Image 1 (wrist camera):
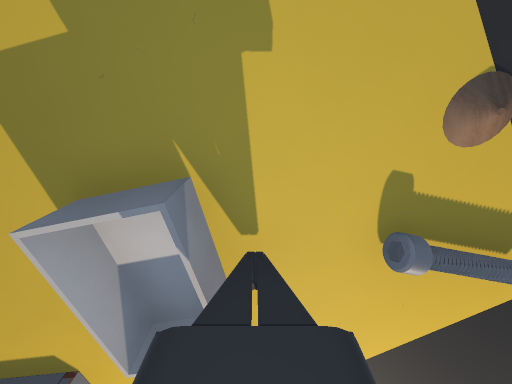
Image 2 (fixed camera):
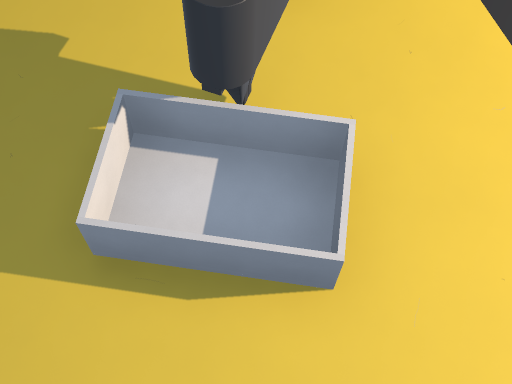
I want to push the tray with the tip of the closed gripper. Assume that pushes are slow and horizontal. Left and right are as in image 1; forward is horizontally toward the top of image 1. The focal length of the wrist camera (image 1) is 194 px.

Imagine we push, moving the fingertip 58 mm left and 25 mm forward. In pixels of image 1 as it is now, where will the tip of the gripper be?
(181, 229)

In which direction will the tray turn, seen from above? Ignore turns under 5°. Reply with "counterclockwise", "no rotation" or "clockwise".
counterclockwise
